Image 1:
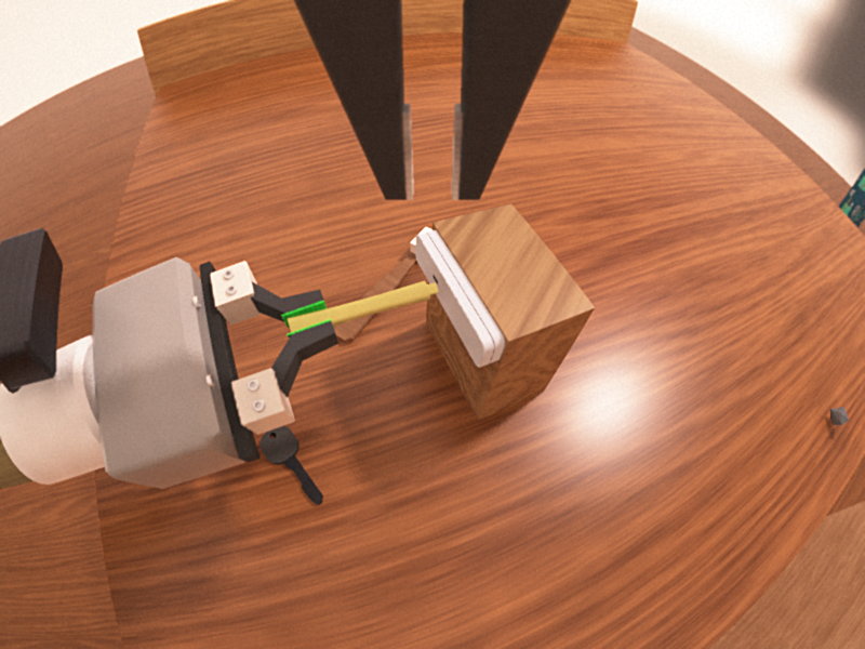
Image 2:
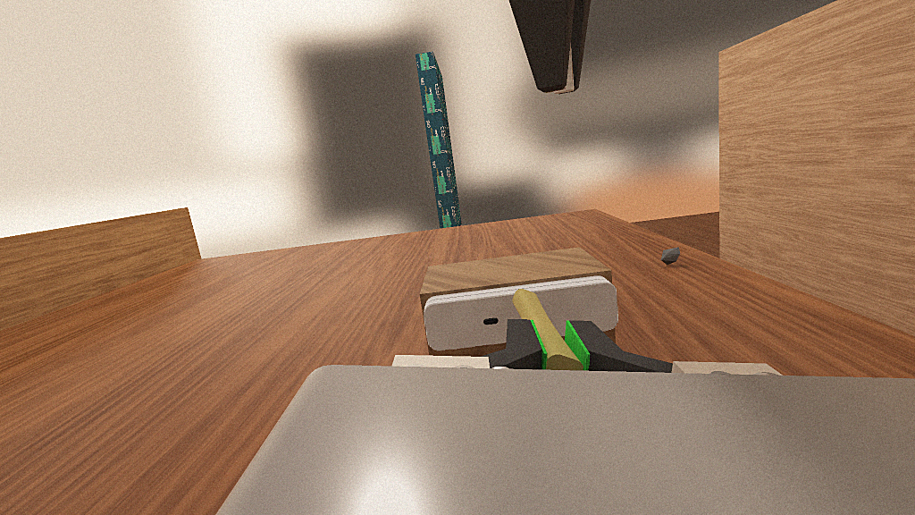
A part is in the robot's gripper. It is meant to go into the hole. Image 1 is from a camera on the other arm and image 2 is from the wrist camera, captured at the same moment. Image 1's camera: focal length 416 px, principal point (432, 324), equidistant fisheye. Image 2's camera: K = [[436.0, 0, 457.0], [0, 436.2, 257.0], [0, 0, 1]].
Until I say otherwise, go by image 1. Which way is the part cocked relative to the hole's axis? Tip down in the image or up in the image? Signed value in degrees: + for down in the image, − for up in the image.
2

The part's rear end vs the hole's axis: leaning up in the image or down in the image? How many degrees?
2 degrees up

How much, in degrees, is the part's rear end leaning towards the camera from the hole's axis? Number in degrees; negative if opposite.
3

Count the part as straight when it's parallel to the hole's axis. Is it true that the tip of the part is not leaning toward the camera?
Yes

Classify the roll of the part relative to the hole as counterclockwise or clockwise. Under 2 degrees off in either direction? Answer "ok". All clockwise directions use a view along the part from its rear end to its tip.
Clockwise

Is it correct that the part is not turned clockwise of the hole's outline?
No

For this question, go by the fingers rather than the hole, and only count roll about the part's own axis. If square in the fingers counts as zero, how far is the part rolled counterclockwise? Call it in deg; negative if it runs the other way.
-18

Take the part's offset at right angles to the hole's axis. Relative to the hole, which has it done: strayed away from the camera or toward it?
toward
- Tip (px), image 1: (436, 287)
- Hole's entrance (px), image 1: (435, 279)
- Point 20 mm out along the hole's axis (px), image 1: (396, 291)
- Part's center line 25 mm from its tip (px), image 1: (382, 302)
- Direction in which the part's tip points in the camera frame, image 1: [0.91, -0.28, 0.32]
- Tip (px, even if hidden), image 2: (523, 295)
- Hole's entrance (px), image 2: (490, 321)
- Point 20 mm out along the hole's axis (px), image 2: (494, 342)
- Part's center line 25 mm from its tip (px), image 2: (533, 316)
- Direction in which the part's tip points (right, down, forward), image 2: [0.02, -0.16, 0.99]
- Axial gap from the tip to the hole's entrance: 5.6 mm
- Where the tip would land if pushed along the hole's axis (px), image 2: (520, 291)
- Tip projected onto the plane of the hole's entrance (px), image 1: (448, 284)
